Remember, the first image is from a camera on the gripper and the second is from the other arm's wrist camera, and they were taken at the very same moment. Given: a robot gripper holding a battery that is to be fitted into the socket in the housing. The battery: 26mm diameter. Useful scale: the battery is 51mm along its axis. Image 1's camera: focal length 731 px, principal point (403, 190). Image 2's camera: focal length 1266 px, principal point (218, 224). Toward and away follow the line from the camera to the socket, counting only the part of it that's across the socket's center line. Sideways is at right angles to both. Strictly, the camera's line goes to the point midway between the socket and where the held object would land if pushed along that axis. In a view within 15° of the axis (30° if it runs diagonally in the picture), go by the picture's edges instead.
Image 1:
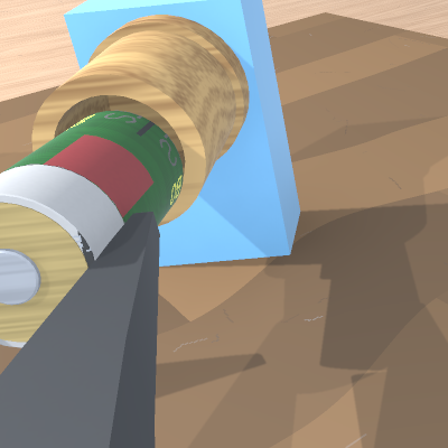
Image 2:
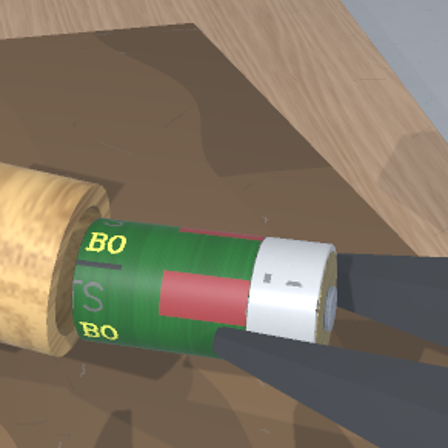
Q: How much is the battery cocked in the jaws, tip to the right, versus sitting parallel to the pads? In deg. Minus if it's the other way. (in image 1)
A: -2

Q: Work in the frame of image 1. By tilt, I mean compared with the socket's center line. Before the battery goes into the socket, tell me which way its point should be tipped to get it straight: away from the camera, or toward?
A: Toward

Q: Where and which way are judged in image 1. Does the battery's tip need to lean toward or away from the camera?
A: It needs to lean toward the camera.

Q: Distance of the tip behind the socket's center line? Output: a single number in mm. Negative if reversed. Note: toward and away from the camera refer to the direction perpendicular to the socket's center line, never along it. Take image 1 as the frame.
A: 0.7

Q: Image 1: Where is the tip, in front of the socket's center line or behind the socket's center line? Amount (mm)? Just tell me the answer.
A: Behind, 0.7 mm
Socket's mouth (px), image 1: (119, 156)
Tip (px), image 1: (122, 169)
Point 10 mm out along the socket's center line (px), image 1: (103, 176)
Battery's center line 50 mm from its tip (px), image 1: (10, 275)
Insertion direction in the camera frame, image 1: [-0.01, -0.45, 0.89]
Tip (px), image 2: (92, 278)
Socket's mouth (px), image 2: (80, 270)
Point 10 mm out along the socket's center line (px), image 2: (125, 281)
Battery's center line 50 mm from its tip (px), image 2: (327, 308)
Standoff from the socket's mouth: 2.5 mm
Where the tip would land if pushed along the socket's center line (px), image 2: (81, 276)
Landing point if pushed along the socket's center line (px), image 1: (126, 164)

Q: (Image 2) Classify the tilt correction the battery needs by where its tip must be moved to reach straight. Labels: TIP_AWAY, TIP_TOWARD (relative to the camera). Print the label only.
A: TIP_TOWARD

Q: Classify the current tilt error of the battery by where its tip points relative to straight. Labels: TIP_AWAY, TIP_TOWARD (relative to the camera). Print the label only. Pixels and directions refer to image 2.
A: TIP_AWAY
